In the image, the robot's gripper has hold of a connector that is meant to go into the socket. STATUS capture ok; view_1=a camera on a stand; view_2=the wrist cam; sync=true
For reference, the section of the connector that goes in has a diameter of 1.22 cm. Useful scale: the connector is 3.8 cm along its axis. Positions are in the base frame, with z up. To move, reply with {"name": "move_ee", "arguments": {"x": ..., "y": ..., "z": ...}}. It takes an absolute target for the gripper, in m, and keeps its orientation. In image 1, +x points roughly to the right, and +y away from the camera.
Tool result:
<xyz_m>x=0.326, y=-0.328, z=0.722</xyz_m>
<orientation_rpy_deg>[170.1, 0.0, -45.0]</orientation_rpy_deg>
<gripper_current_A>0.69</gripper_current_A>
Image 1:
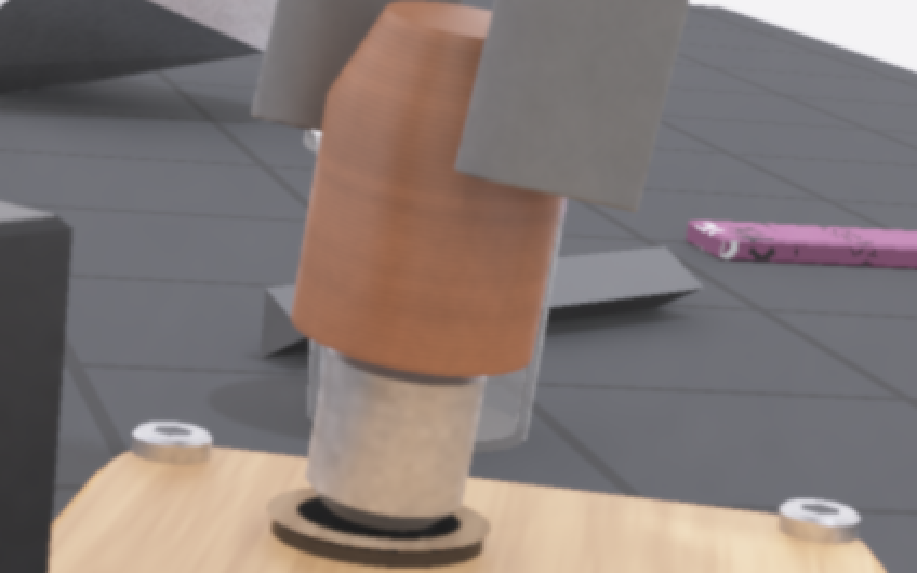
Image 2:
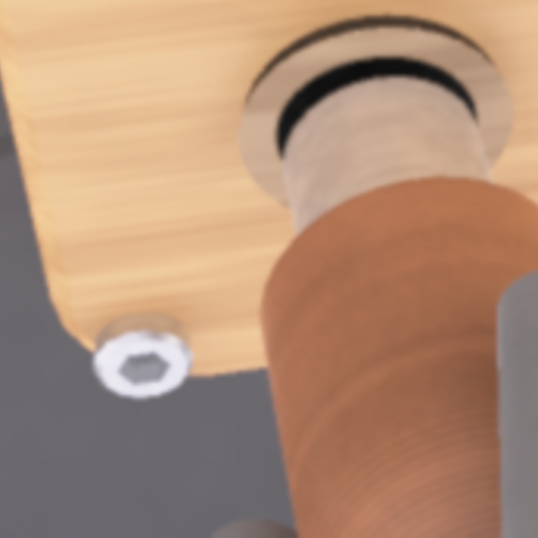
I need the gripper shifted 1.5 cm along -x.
{"name": "move_ee", "arguments": {"x": 0.311, "y": -0.328, "z": 0.722}}

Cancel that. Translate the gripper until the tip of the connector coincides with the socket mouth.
{"name": "move_ee", "arguments": {"x": 0.326, "y": -0.328, "z": 0.721}}
